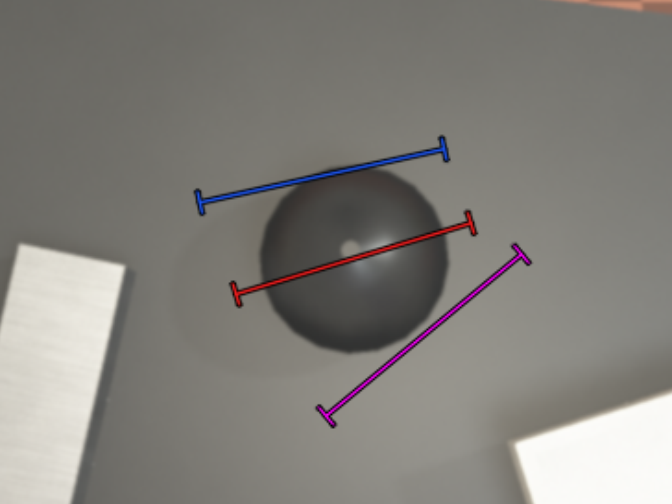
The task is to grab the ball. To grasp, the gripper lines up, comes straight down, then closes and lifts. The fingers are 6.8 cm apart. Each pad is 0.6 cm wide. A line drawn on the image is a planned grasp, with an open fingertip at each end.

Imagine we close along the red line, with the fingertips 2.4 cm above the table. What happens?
It's held firmly, and lifts cleanly.
